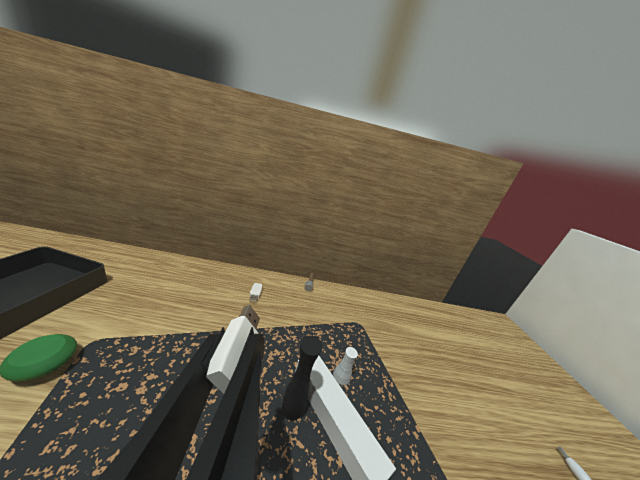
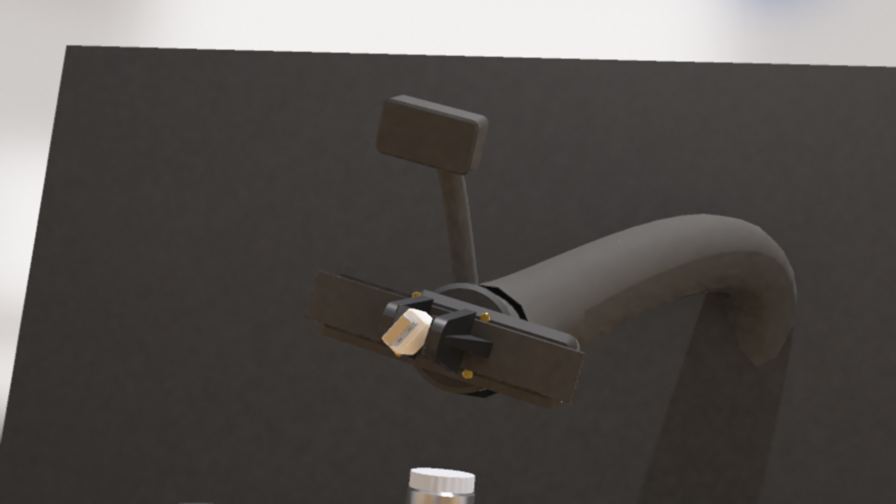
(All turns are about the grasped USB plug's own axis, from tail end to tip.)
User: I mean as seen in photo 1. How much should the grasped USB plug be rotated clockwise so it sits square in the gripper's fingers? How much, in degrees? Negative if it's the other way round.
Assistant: +26

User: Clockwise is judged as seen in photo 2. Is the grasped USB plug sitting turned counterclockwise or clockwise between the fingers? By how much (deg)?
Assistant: clockwise, 26 degrees
